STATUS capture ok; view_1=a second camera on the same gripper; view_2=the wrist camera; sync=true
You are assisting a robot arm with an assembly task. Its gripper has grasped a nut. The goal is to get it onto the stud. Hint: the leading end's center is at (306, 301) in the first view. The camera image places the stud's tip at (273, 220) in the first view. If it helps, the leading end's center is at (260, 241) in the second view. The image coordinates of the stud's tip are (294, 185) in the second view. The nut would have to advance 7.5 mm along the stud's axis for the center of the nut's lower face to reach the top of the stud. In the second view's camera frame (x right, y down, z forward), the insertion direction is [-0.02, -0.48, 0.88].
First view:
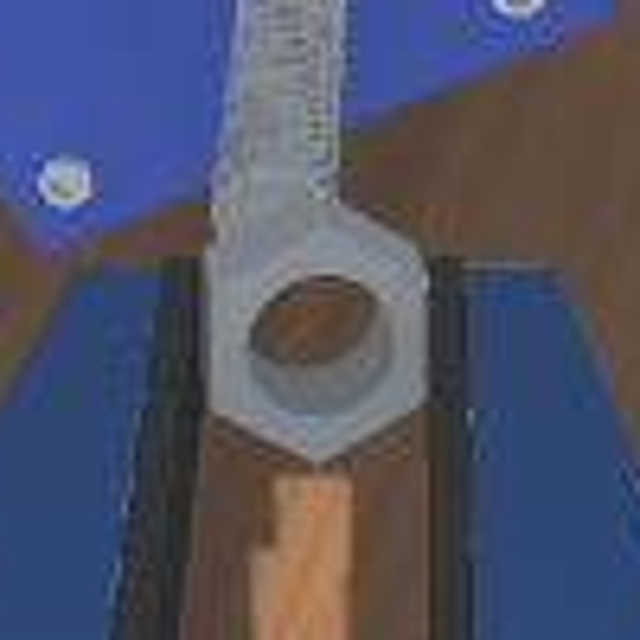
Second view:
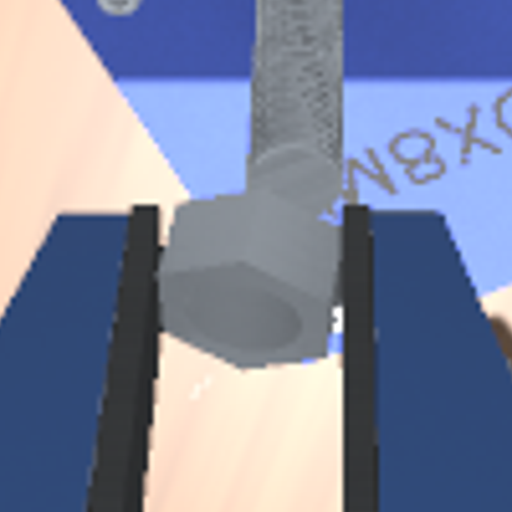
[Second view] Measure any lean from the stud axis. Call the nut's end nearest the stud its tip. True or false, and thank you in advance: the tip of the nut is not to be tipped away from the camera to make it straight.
False
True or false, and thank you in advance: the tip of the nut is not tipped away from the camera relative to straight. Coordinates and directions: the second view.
True
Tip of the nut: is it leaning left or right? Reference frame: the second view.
Right.
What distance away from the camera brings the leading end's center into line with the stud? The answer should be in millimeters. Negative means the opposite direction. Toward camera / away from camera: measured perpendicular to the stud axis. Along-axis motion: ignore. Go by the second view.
0.3
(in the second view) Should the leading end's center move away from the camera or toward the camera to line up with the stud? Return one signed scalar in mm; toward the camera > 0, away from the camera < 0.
-0.3
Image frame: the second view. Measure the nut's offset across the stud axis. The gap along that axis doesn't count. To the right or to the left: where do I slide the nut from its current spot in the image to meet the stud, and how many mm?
To the right, 2.4 mm
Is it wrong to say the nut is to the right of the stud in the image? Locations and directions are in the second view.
Yes
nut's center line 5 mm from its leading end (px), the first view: (317, 334)
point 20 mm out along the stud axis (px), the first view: (255, 437)
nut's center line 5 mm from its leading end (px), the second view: (247, 297)
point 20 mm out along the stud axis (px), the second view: (289, 358)
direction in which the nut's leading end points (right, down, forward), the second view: [0.15, -0.70, 0.70]
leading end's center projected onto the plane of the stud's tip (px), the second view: (264, 181)
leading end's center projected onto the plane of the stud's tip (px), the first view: (311, 225)
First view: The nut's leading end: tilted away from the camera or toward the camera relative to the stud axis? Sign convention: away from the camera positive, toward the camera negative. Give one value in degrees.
17
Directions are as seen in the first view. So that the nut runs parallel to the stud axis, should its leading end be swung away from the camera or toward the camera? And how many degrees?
toward, 17°
